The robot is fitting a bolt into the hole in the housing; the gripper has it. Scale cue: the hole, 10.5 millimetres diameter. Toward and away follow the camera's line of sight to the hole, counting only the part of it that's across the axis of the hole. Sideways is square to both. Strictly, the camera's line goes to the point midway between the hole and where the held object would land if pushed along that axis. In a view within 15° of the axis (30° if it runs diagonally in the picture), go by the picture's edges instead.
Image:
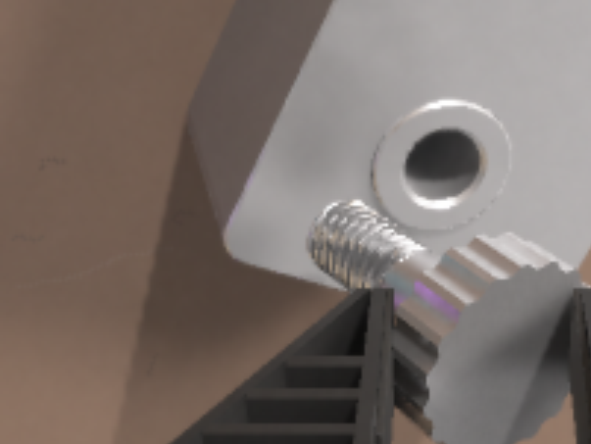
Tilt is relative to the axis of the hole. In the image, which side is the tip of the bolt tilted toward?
Left
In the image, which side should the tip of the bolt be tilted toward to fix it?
Right
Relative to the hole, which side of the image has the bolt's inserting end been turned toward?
Left
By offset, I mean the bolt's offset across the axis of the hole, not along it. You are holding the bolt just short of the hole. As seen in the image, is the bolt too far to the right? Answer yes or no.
No
